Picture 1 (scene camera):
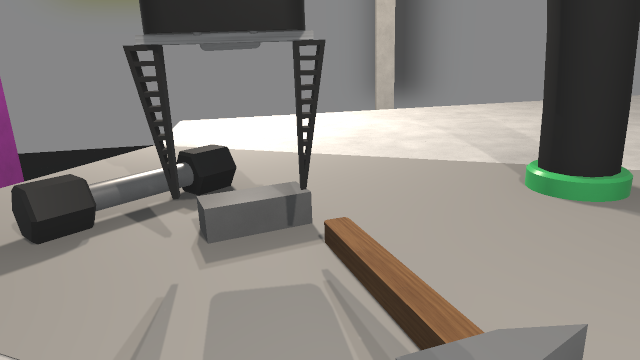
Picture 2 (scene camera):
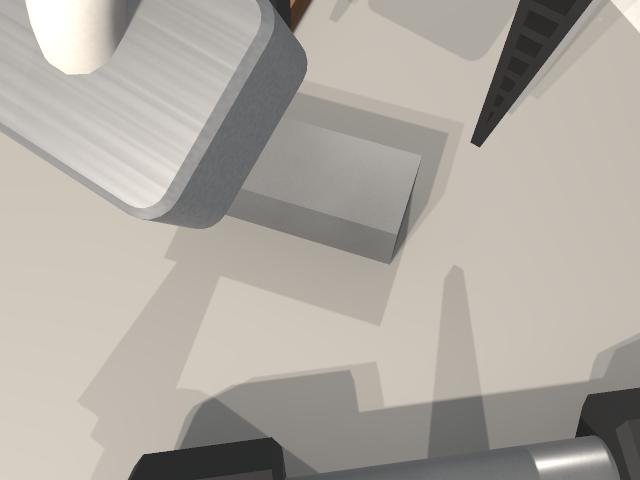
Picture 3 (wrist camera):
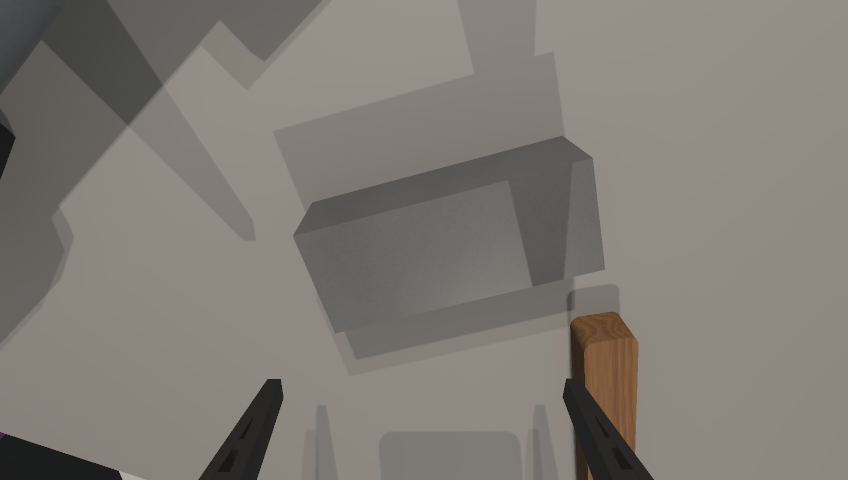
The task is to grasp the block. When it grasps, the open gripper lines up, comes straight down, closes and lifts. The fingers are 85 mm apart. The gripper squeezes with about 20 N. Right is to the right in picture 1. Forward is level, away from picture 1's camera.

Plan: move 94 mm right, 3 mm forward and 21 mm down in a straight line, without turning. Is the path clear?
Yes.
